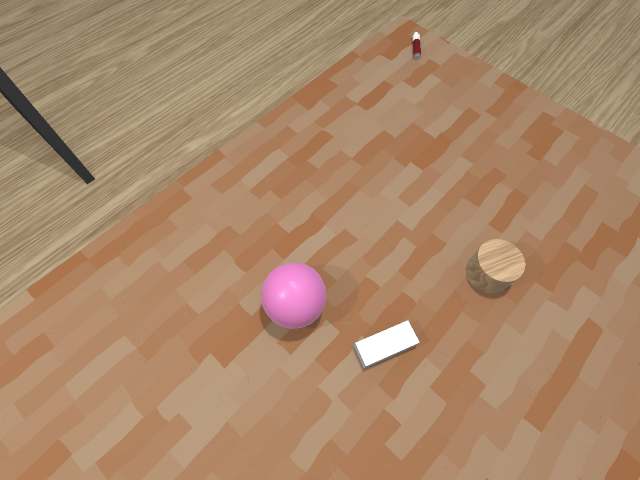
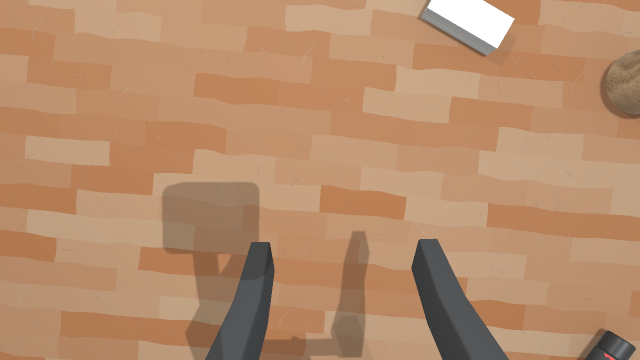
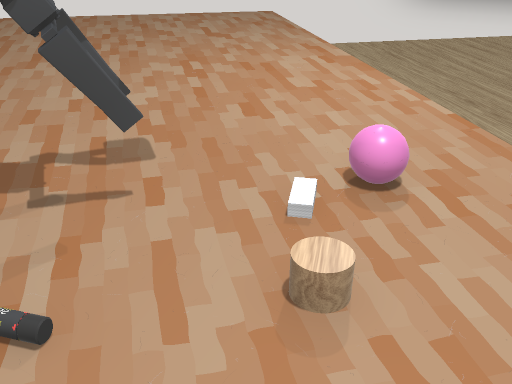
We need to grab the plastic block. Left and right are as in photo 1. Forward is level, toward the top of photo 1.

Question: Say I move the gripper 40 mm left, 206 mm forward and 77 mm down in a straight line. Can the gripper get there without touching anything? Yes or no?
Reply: No
